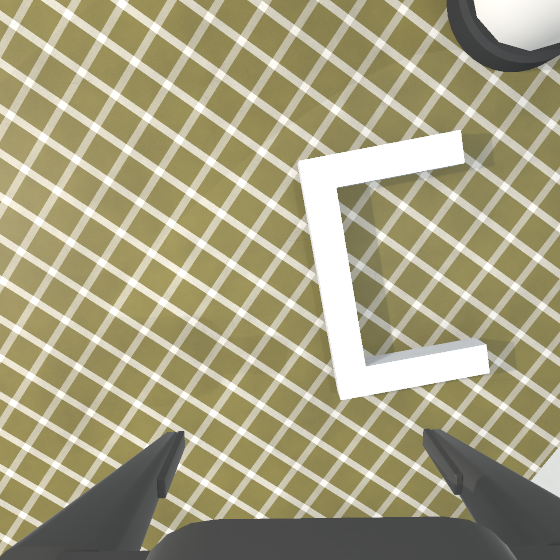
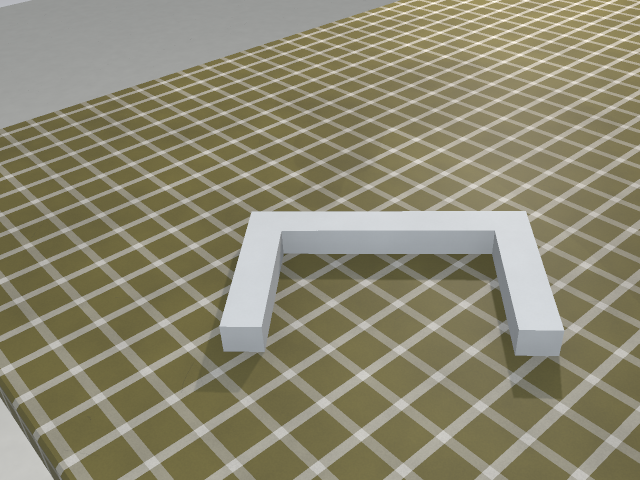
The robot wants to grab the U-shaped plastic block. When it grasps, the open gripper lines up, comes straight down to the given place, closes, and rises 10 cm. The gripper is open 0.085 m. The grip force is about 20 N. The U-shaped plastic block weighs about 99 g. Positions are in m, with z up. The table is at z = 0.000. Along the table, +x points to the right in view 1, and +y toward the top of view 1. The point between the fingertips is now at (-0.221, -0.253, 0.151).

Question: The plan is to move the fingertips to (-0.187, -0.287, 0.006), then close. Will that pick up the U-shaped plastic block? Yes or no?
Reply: No

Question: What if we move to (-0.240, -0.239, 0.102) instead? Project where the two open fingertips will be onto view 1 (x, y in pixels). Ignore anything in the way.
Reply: (165, 356) and (347, 355)

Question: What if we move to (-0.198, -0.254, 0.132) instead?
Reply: (253, 415) and (463, 413)

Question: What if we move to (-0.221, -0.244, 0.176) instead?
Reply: (166, 453) and (452, 450)

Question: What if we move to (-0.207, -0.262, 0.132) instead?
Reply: (231, 434) and (440, 432)

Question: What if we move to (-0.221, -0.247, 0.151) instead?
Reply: (184, 422) and (423, 420)

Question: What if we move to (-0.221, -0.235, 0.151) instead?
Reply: (183, 391) and (425, 389)

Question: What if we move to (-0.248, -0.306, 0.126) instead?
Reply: (140, 524) and (335, 521)
